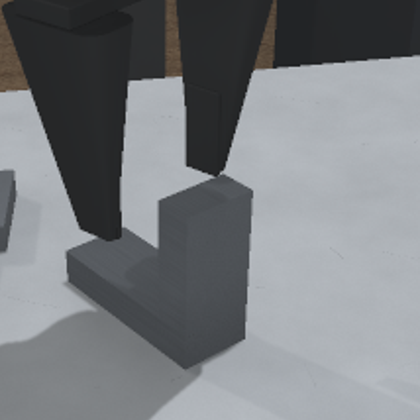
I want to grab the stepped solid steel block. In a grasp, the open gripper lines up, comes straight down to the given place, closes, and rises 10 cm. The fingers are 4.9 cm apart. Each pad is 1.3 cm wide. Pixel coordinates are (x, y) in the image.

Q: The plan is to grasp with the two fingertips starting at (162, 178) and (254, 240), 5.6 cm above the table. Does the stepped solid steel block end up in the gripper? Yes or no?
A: Yes
